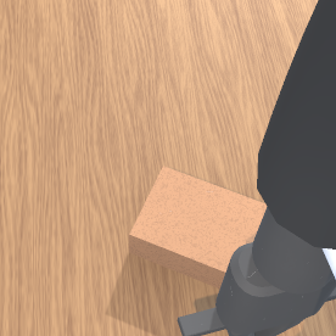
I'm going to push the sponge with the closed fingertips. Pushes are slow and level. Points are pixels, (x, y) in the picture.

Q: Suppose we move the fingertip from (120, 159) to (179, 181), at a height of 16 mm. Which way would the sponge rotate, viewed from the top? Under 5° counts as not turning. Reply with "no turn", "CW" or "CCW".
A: CW
